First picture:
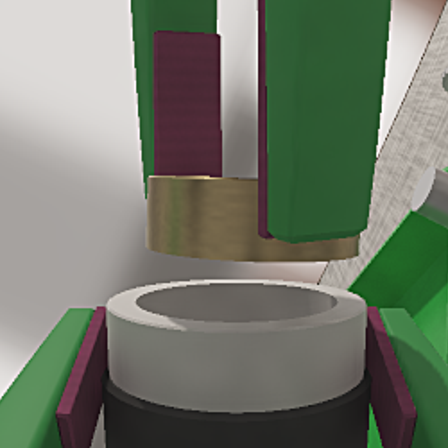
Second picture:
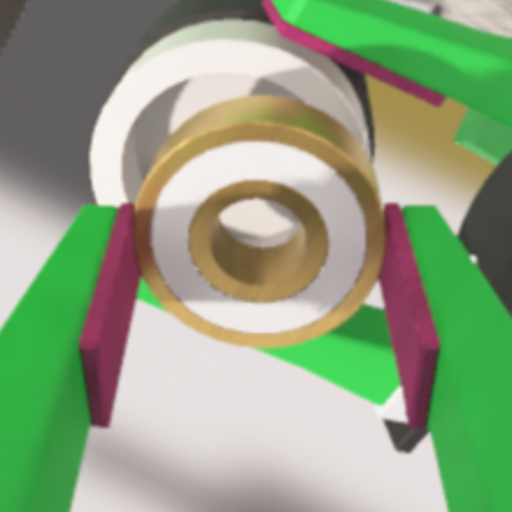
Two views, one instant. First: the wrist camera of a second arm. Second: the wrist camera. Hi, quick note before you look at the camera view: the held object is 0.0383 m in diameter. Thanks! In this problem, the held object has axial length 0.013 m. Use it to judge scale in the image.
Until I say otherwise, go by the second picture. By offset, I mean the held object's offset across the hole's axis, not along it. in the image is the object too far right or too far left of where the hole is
too far right
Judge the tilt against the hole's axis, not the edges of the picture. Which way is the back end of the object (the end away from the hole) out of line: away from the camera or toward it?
Toward it
